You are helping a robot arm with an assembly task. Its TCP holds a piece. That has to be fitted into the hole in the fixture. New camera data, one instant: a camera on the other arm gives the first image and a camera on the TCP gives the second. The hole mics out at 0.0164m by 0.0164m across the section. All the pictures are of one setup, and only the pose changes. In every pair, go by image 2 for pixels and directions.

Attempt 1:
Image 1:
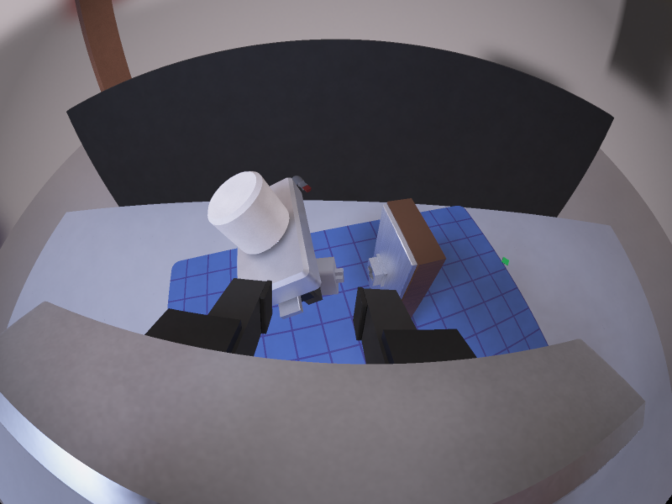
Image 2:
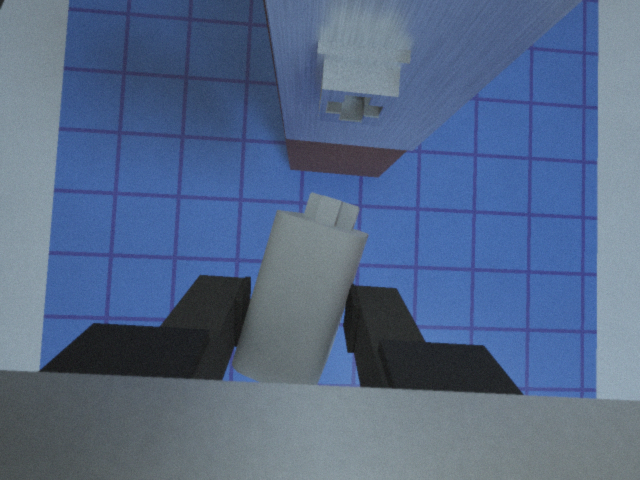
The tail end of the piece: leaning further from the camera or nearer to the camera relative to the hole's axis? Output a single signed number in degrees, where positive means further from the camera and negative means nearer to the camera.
7

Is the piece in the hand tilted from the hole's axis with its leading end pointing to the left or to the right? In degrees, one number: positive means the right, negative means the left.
13

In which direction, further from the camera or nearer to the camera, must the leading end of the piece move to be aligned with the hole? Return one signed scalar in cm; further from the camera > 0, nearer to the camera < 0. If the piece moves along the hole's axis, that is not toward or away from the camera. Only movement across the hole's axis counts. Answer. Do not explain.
0.00

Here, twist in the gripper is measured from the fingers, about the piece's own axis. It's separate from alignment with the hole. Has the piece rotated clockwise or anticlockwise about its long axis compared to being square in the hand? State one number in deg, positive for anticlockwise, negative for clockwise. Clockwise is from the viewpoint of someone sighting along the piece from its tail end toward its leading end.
15

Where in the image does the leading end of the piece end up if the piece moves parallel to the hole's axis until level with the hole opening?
(342, 109)

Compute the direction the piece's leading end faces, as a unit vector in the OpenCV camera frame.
[0.30, -0.95, -0.09]

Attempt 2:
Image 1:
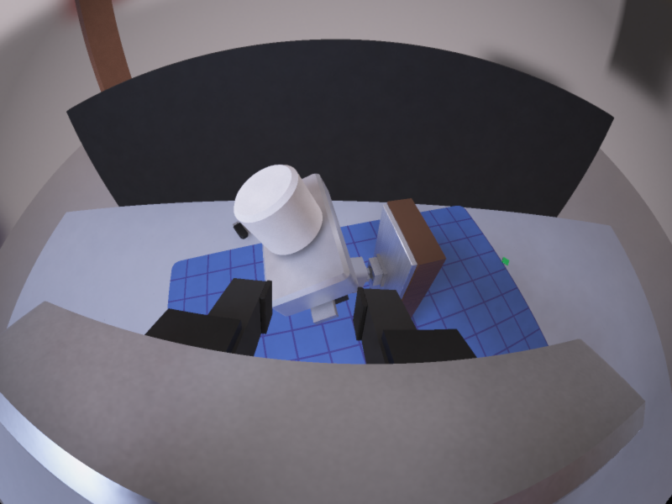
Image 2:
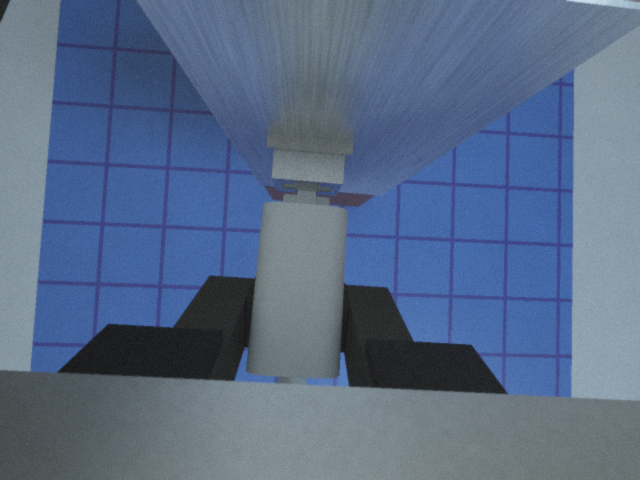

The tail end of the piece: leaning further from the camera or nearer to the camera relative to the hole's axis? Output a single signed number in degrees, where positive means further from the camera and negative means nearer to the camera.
-9

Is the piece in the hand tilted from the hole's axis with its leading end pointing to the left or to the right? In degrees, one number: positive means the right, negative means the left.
0

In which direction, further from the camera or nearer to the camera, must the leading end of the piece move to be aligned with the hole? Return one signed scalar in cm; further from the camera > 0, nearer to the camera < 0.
-0.18

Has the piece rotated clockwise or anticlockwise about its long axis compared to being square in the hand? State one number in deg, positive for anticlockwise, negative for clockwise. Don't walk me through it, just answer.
0

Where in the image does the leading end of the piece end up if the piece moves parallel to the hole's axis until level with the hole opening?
(307, 188)

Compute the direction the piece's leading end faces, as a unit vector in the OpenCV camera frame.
[0.06, -0.98, 0.20]

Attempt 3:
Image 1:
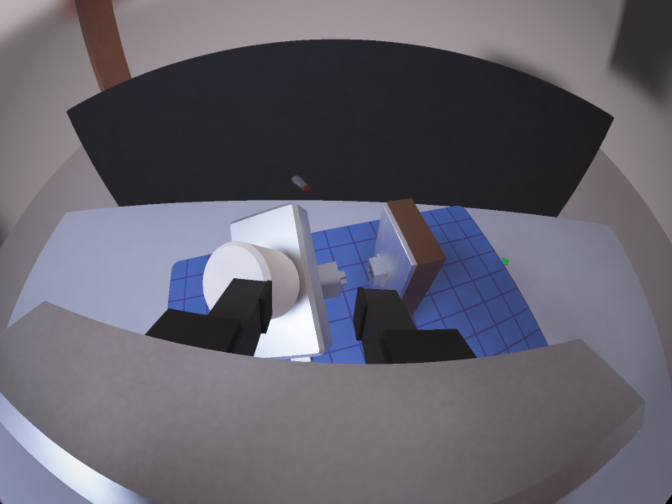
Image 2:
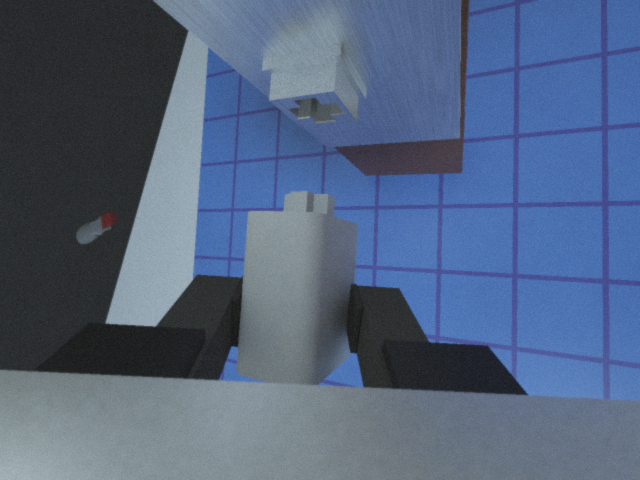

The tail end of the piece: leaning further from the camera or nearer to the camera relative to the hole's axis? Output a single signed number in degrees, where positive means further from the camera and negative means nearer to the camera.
0

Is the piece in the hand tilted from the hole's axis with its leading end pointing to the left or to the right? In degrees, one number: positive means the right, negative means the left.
0

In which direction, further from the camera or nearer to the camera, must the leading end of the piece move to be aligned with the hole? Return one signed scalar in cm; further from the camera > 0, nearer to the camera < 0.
-0.06

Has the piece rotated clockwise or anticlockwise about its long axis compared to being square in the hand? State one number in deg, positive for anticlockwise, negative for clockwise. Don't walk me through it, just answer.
27

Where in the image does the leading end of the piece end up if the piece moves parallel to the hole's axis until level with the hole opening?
(316, 112)

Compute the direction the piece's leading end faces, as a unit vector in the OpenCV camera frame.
[0.06, -1.00, 0.04]

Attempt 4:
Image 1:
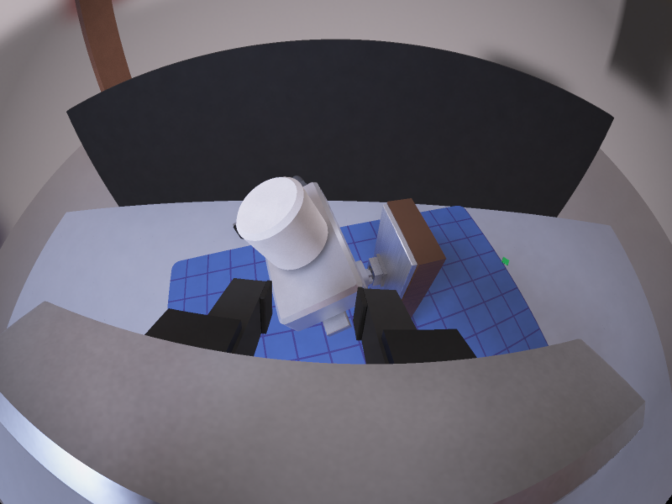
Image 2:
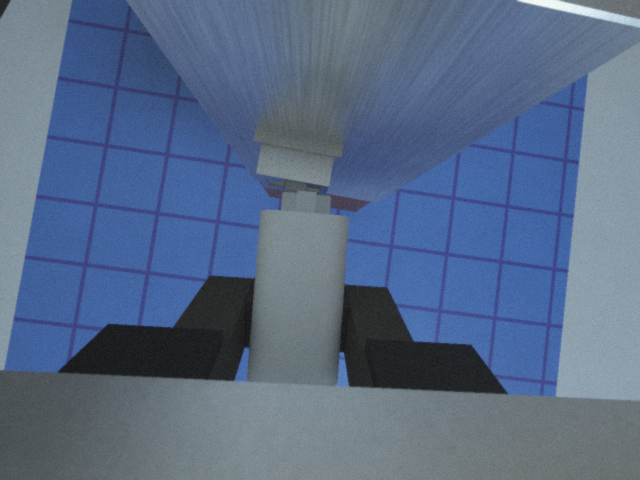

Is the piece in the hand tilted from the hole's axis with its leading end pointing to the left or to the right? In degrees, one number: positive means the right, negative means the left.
-5

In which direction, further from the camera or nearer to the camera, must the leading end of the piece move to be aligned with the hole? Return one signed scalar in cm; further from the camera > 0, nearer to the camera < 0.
0.12

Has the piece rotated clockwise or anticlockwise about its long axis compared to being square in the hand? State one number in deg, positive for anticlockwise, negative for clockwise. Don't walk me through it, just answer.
0

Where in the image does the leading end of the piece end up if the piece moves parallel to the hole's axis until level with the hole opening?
(307, 189)

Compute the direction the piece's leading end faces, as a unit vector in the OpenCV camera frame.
[0.07, -1.00, 0.04]

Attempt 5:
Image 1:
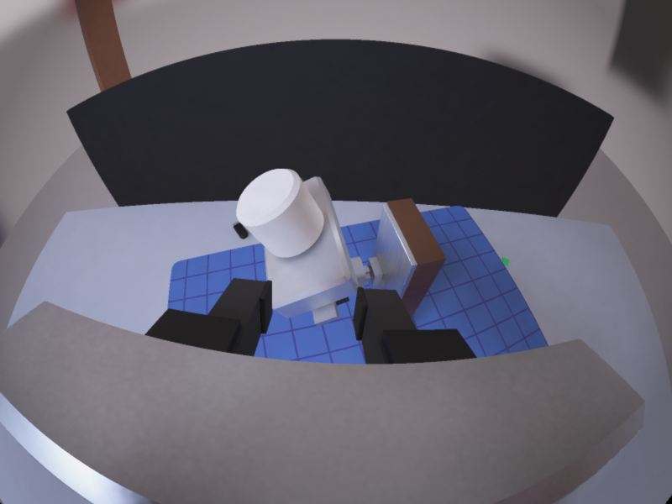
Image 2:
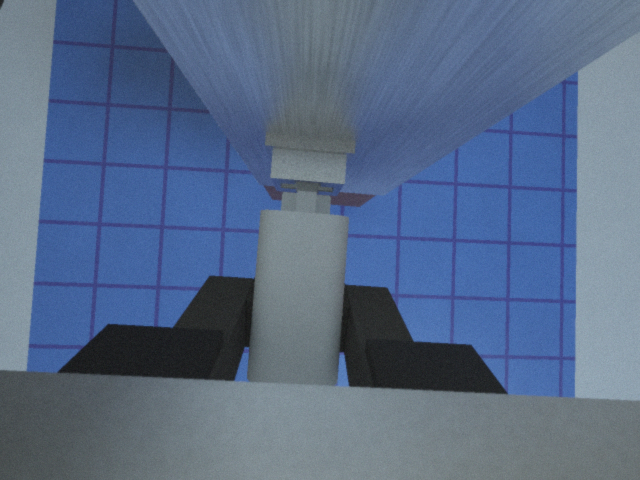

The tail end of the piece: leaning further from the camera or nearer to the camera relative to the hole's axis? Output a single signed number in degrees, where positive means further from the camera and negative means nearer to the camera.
0

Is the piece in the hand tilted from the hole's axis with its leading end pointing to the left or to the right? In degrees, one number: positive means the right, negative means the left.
0

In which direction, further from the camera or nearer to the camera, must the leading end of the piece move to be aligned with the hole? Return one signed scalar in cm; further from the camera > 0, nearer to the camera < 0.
0.00

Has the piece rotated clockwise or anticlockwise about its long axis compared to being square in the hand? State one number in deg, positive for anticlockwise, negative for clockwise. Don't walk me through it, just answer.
0

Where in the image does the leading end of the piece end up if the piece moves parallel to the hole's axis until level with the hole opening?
(307, 187)

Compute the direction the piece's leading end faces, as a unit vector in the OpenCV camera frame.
[0.07, -1.00, 0.04]
